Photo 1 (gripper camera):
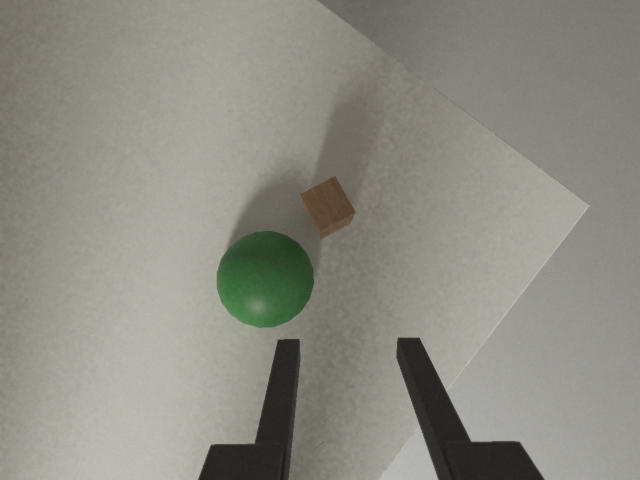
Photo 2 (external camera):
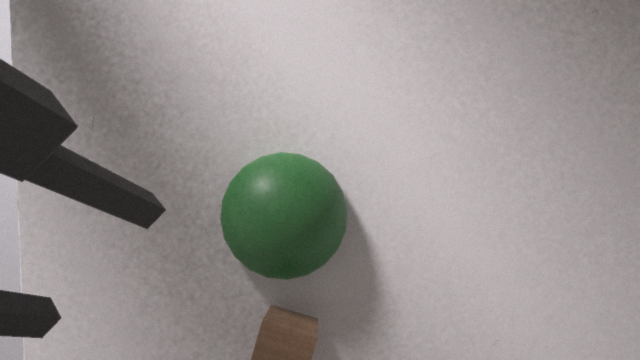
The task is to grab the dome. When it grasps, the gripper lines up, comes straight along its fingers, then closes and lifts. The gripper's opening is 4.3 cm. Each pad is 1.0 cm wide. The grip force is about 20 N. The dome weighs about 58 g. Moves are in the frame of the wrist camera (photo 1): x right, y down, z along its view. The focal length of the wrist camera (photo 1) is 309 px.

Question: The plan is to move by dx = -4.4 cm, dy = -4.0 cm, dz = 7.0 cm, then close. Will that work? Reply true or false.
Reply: false
